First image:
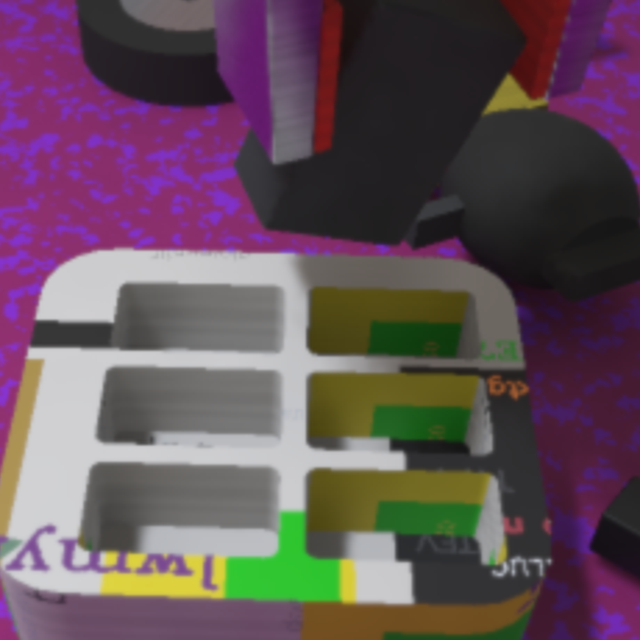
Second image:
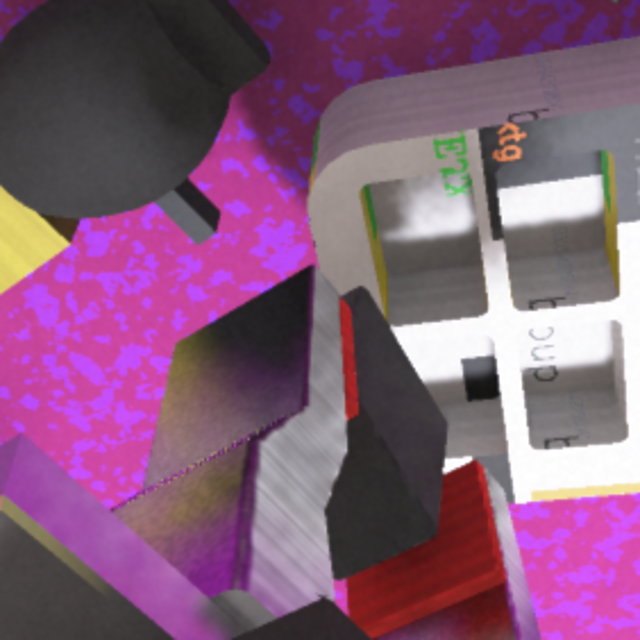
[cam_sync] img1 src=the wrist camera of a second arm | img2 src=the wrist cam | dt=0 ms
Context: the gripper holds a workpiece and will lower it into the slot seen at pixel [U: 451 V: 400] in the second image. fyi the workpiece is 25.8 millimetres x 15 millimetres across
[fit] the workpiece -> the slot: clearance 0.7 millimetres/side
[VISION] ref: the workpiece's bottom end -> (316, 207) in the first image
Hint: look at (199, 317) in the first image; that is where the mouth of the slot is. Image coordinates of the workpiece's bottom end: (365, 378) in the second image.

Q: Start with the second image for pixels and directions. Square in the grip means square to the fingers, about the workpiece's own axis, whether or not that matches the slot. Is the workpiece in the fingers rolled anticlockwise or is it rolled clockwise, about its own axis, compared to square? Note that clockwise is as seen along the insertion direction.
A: clockwise
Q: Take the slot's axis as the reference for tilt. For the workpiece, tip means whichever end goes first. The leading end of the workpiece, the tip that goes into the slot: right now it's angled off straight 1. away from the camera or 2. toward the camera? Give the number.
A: 1
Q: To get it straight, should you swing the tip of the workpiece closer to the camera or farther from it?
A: closer
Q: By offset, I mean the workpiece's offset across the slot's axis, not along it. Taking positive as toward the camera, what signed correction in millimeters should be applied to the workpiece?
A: -16 mm
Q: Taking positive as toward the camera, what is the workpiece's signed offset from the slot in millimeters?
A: +16 mm
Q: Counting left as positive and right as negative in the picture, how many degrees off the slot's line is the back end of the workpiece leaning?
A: 4°
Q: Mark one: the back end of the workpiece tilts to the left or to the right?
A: left
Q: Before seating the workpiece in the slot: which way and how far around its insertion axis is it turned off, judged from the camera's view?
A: counterclockwise 22°
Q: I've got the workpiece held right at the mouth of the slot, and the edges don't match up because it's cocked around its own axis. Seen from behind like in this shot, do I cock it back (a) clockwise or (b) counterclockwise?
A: a
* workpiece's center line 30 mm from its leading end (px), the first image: (414, 27)
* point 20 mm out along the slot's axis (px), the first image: (194, 207)
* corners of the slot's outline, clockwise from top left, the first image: (120, 281), (286, 285), (284, 354), (109, 349)
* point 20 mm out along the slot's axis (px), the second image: (458, 489)
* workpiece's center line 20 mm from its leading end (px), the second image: (348, 425)
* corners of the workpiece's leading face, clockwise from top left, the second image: (284, 330), (363, 286), (447, 426), (367, 466)
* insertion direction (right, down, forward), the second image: [0.09, -0.58, 0.81]
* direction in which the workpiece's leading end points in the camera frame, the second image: [0.20, -0.22, 0.96]
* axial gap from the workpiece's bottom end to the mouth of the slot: 13 mm
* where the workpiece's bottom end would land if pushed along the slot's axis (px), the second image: (366, 326)
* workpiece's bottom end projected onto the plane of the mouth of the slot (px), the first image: (312, 274)
